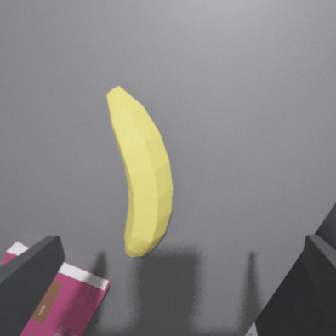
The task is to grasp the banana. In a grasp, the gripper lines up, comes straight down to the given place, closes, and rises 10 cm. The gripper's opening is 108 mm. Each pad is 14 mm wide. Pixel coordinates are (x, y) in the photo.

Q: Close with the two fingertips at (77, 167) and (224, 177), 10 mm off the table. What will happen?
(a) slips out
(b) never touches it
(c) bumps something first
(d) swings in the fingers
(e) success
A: e
